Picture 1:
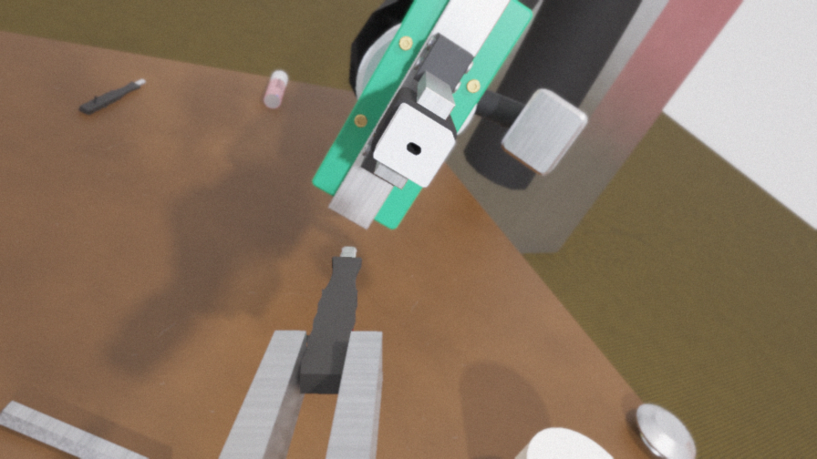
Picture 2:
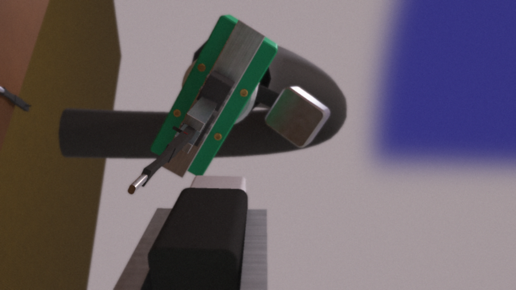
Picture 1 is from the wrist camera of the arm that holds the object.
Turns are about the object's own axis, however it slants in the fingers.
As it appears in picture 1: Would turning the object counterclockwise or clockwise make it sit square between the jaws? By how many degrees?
2 degrees counterclockwise
